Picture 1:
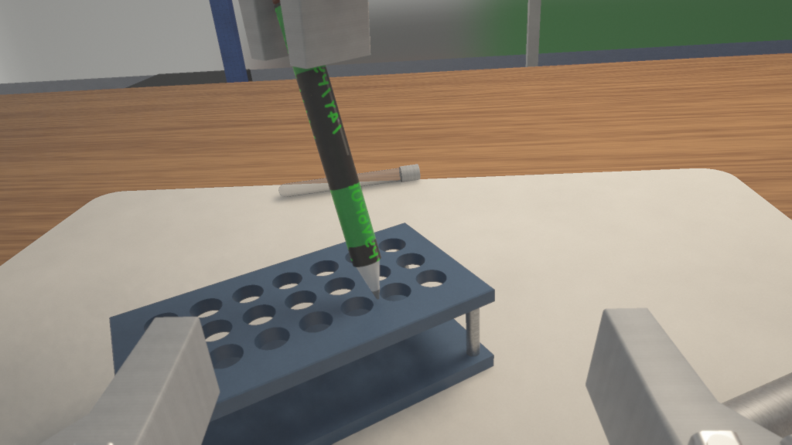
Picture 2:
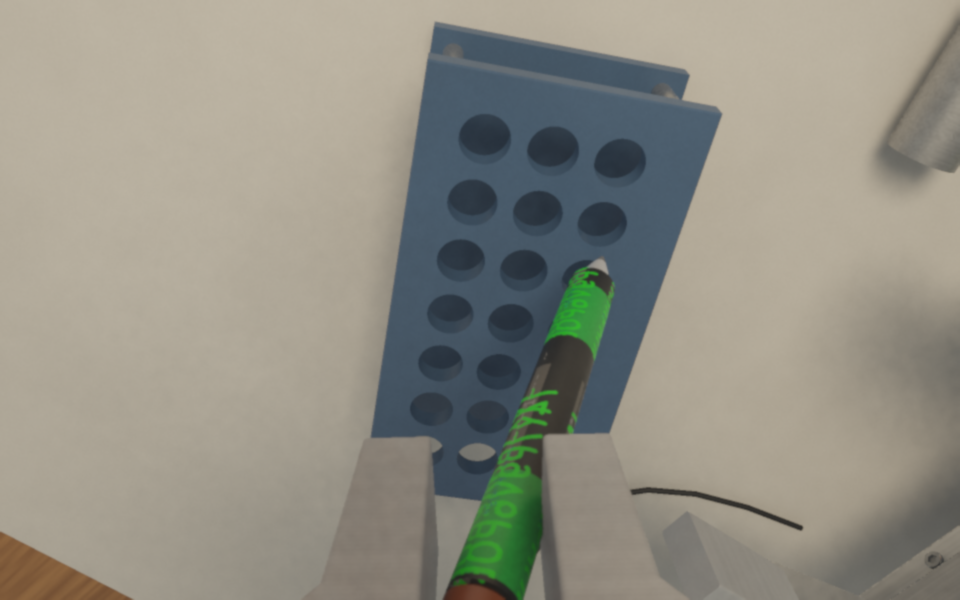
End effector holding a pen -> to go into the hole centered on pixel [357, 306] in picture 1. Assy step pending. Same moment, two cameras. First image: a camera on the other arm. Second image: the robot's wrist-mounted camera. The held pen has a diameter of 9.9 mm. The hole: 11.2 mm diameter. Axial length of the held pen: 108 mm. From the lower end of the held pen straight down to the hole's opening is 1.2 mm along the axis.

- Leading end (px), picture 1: x=378, y=298
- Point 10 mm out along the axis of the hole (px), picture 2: x=590, y=303
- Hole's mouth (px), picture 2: x=585, y=280
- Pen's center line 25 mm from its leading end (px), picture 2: x=582, y=314
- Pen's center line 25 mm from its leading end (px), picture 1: x=357, y=230
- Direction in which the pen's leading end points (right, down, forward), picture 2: [0.29, -0.50, 0.82]
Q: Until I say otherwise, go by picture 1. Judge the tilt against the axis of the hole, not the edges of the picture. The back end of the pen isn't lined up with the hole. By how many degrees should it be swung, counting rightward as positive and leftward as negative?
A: +9°
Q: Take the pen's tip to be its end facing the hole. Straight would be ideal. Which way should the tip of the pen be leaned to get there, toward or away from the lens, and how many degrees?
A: Away from the lens, 14°
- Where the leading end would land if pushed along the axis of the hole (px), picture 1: x=378, y=301
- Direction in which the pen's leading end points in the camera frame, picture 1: [0.26, 0.94, 0.23]
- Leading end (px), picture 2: x=602, y=258
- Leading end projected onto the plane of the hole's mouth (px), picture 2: x=601, y=255
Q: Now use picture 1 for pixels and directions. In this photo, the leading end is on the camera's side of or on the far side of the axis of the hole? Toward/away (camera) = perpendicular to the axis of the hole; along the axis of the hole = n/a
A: Far side
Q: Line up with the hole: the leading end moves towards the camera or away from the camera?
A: Towards
